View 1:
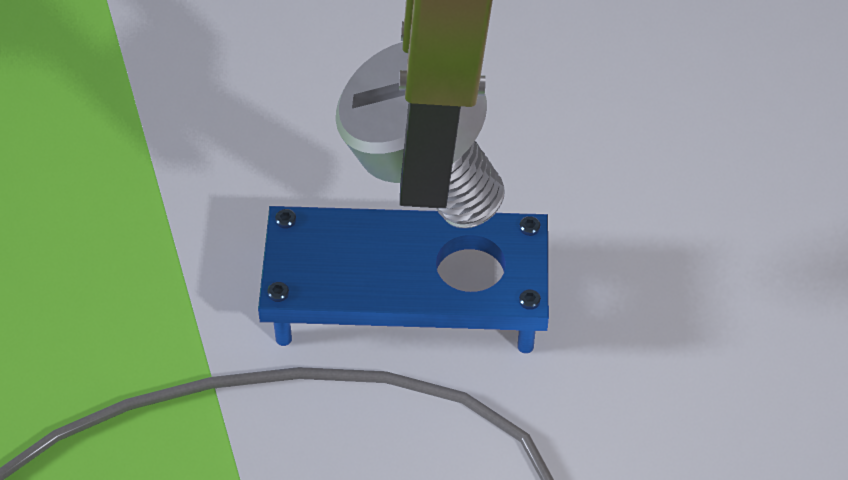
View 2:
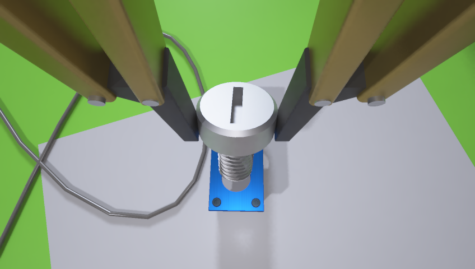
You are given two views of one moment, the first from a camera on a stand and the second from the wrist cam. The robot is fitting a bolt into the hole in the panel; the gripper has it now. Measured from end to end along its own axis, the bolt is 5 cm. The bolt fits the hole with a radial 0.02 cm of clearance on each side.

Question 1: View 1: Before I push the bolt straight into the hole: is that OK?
No. Swing the bolt's tail end 25° right, pivoting on its tip. Then push it straight in.
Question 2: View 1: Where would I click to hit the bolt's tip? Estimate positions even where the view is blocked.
(473, 200)
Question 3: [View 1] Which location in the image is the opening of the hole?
(470, 263)
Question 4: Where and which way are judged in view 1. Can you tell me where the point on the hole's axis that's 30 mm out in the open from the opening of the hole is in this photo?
(473, 201)
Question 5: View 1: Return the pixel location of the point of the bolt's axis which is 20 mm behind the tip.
(444, 158)
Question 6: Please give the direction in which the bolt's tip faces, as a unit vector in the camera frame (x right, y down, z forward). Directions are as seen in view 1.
[0.42, 0.56, 0.72]
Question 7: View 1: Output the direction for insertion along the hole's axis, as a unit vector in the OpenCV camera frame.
[0.00, 0.59, 0.81]
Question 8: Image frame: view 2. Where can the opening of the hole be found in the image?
(236, 177)
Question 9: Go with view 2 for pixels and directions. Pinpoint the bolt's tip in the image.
(235, 168)
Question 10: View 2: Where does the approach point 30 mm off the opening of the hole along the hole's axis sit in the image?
(235, 168)
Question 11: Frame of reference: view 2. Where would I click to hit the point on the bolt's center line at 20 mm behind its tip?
(236, 146)
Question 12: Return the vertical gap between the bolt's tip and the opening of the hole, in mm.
30
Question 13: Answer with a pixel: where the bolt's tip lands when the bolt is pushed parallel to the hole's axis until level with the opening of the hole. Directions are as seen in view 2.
(236, 177)
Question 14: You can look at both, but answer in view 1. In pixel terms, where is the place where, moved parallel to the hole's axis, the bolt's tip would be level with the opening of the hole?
(471, 262)
